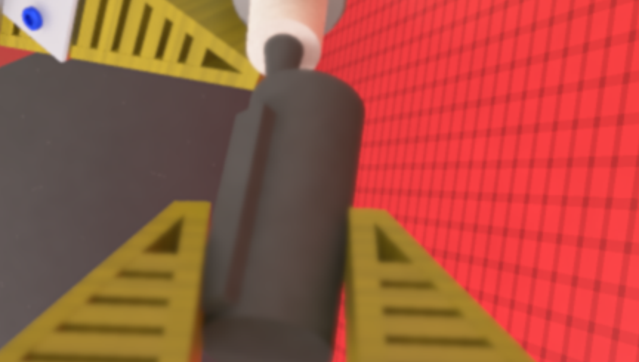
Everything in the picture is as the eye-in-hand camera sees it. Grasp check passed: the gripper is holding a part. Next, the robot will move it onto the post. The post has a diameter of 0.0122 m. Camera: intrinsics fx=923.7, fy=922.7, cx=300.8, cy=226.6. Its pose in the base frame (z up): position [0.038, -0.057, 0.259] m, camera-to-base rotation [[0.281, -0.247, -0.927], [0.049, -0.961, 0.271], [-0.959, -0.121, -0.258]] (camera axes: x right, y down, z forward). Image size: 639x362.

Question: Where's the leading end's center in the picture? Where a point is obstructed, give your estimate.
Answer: x=308, y=107

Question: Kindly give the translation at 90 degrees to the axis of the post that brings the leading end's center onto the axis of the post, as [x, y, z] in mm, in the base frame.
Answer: [-0.3, 0.5, 4.3]

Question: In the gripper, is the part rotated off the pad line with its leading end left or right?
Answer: right

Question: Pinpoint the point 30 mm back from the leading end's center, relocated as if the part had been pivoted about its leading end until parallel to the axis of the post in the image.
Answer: x=296, y=267

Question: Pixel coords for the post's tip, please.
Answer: x=279, y=90

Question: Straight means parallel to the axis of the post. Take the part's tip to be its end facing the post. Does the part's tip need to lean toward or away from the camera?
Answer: It needs to lean away from the camera.

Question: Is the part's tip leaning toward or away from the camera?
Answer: It's leaning toward the camera.

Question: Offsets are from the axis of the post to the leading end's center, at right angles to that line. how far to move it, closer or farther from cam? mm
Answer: closer, 1 mm

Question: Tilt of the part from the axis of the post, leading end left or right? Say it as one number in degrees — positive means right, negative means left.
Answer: +4

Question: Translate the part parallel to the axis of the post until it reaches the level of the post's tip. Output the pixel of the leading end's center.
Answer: x=308, y=97

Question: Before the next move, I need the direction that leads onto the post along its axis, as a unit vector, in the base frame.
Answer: [-0.45, 0.88, -0.14]

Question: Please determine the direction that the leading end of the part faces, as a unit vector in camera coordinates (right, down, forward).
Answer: [0.14, -0.83, 0.54]

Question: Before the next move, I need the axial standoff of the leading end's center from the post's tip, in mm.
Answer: 2 mm
